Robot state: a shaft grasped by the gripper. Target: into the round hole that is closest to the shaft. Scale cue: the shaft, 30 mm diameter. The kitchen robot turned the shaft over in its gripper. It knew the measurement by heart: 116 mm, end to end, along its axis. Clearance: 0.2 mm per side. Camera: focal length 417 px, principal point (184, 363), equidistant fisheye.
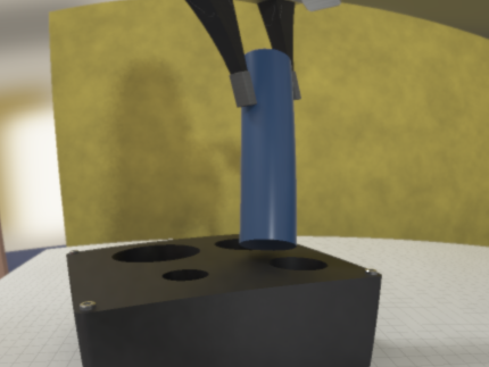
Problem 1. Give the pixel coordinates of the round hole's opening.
(297, 263)

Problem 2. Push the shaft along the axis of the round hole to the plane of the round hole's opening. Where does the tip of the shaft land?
(267, 257)

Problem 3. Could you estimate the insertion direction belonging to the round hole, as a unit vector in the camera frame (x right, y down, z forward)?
[0.05, 0.89, 0.45]

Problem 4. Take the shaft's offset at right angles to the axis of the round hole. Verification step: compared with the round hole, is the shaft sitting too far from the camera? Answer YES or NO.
YES

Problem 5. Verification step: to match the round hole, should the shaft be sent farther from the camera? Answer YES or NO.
NO

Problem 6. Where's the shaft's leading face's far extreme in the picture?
(268, 250)

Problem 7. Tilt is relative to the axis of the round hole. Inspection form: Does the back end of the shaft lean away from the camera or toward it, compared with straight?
The back end leans 22.1° away from the camera.

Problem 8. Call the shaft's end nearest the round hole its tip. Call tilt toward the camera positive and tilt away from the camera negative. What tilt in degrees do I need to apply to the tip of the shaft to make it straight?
-22.1°

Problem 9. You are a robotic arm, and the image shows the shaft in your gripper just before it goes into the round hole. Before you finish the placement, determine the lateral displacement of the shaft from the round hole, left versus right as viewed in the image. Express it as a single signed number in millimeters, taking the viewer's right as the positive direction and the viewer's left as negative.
-15.5 mm

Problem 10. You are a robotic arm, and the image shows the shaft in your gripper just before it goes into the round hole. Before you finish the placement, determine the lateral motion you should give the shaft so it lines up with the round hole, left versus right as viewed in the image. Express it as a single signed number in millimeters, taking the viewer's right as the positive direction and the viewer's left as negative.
+15.5 mm

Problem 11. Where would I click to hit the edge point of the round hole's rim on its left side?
(267, 262)

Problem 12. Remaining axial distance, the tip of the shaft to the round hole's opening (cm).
0.68 cm

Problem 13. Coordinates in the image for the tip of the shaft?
(268, 245)

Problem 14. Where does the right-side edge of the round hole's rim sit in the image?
(327, 264)
